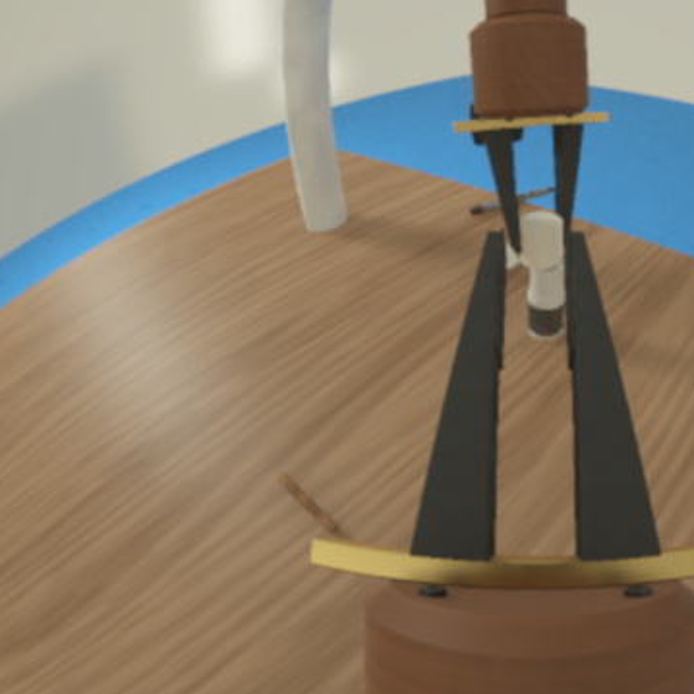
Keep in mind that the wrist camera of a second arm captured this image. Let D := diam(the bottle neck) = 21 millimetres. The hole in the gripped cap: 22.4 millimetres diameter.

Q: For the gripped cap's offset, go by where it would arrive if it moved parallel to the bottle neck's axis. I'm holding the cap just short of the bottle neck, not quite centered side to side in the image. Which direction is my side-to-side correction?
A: Rightward.
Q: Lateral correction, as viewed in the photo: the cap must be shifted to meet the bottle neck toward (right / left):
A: Right
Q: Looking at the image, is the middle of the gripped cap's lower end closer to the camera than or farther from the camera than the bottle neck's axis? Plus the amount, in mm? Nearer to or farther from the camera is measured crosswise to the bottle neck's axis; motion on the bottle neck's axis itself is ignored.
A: Hard to tell from this view: somewhere between 5.0 mm closer and 5.0 mm farther. I'd look again from closer, or from another side.
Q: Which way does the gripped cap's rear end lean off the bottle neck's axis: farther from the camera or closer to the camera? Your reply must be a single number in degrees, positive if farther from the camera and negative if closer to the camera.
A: 0
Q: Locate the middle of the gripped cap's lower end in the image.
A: [541, 258]
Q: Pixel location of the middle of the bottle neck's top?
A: [546, 261]
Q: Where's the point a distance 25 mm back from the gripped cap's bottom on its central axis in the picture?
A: [540, 222]
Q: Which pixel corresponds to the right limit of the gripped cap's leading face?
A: [561, 258]
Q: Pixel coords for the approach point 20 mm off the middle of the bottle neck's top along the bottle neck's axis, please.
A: [547, 233]
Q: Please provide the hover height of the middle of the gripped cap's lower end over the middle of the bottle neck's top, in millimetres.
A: 2.4 mm
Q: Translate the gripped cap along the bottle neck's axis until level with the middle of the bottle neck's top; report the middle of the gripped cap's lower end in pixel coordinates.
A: [541, 261]
